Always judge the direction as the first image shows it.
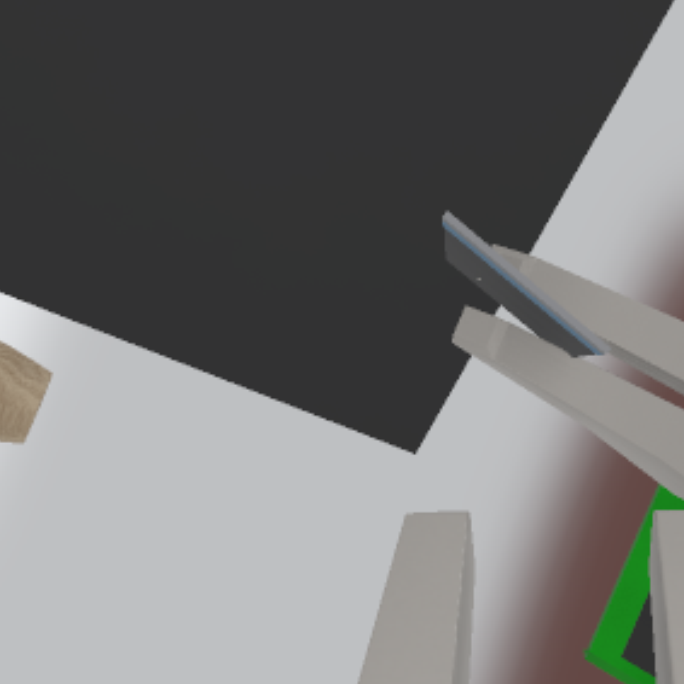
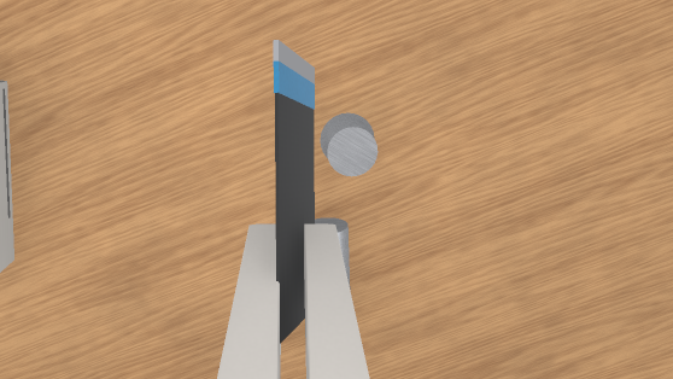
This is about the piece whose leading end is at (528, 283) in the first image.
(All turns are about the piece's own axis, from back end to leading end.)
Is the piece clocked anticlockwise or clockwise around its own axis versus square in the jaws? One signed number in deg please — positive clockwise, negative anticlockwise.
16
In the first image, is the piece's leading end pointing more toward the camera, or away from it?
toward
